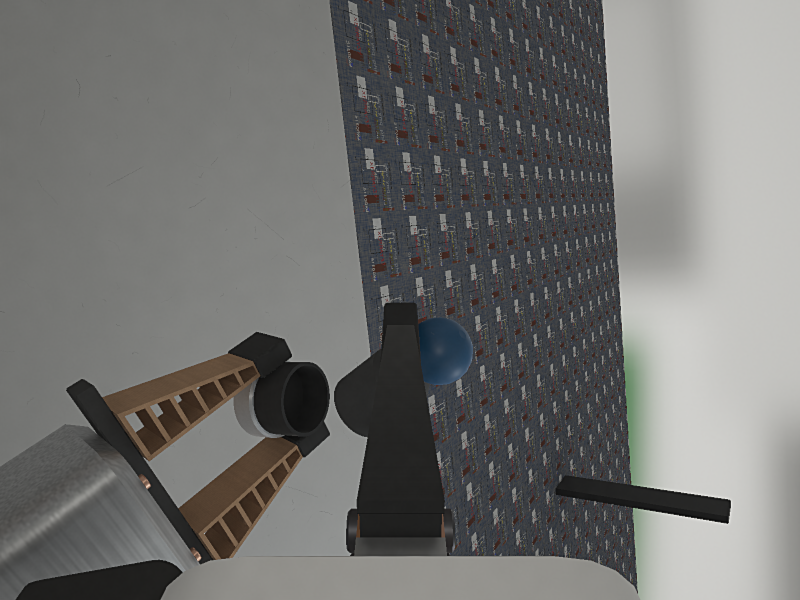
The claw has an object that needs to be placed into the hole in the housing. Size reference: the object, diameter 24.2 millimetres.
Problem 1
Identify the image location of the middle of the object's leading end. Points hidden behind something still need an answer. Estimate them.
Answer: (360,406)
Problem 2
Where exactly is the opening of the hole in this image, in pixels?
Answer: (306,398)
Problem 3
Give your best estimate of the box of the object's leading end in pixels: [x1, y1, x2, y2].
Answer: [334, 377, 385, 436]
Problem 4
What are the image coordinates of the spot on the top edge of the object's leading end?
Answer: (353,377)
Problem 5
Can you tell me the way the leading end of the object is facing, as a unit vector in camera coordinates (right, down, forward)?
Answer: [-0.64, 0.53, 0.56]
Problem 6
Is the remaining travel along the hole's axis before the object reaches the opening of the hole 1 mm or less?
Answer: no
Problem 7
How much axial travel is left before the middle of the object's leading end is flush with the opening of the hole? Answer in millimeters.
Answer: 26.1 mm
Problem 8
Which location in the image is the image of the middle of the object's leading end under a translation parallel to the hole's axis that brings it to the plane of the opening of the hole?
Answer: (305,403)
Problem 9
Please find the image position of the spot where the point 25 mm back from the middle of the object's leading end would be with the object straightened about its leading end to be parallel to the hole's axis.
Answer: (420,409)
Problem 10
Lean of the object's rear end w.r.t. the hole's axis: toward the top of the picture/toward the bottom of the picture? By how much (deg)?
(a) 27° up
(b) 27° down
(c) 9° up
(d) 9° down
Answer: a
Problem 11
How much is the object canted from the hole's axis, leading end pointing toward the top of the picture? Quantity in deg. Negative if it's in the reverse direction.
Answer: -27
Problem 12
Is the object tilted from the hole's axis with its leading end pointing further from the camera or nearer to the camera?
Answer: further
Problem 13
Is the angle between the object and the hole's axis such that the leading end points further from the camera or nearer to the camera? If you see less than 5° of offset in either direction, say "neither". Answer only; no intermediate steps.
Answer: further
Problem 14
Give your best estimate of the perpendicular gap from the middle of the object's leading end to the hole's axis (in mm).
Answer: 1.9
